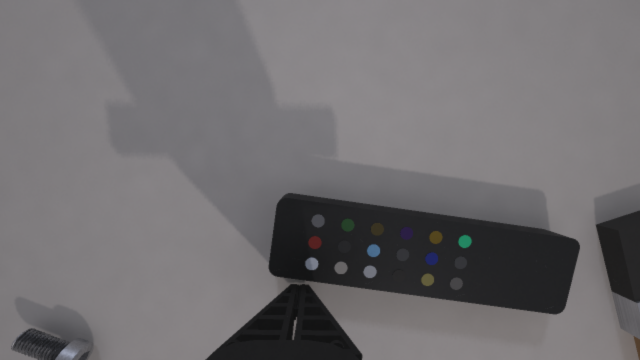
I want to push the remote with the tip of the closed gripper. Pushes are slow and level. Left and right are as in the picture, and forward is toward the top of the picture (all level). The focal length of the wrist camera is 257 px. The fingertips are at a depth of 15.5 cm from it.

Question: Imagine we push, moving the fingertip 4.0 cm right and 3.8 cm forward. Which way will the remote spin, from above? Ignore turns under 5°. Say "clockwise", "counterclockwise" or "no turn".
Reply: clockwise
